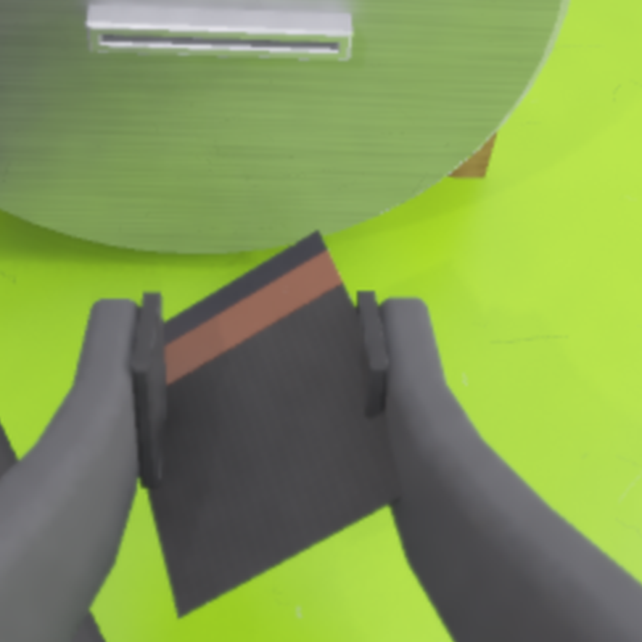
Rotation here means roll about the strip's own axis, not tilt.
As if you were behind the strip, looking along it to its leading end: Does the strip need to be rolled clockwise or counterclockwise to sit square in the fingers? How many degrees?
Clockwise, 28°
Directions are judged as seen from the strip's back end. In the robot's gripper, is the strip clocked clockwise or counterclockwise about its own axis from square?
Counterclockwise
